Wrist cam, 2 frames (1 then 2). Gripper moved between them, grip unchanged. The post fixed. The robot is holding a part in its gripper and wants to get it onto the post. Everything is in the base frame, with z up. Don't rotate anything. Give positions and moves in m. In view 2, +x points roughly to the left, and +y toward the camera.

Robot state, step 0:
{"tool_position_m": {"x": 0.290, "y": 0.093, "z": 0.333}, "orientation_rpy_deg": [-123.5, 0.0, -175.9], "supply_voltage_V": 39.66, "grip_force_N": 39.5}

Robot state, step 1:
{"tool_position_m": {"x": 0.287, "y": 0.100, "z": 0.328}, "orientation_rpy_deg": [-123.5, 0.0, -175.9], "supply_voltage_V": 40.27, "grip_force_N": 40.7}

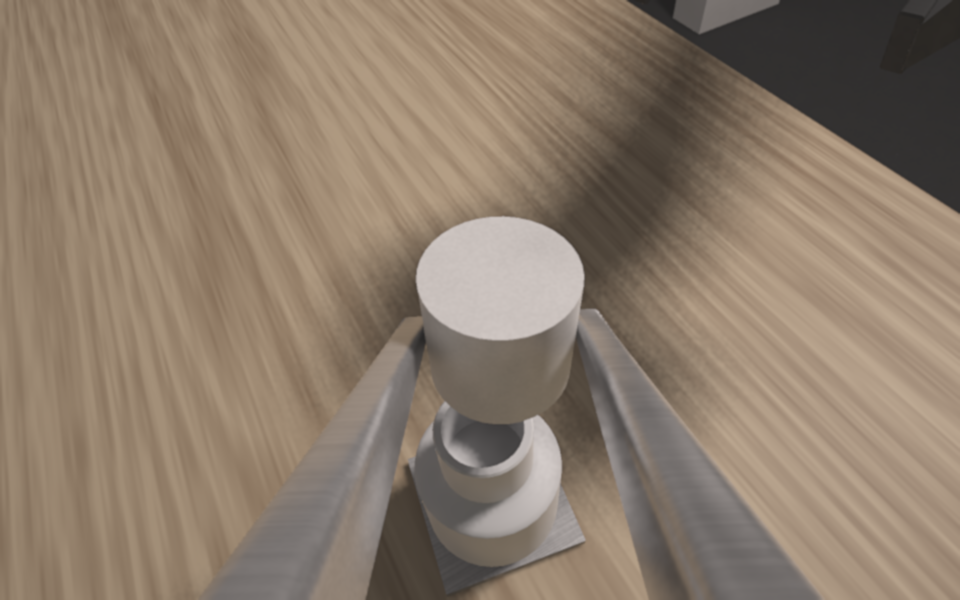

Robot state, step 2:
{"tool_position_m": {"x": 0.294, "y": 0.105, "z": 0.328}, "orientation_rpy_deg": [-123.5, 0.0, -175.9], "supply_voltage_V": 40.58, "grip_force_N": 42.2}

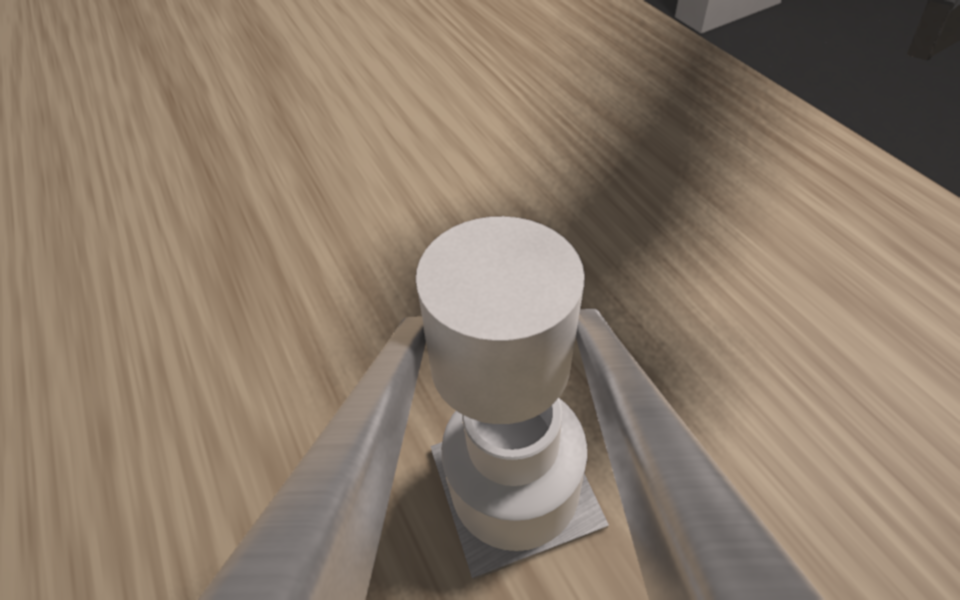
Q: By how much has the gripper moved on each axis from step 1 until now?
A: {"x": 0.007, "y": 0.005, "z": 0.000}

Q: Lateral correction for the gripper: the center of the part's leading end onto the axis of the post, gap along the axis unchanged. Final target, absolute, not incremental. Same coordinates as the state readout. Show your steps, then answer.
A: Now at {"x": 0.294, "y": 0.105, "z": 0.328}
Move by {"x": -0.002, "y": -0.002, "z": 0.000}
x: 0.294 - 0.002 = 0.292
y: 0.105 - 0.002 = 0.103
z: 0.328 + 0.000 = 0.328
Answer: {"x": 0.292, "y": 0.103, "z": 0.328}

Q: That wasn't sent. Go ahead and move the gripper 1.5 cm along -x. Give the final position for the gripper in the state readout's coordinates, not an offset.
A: {"x": 0.279, "y": 0.105, "z": 0.328}
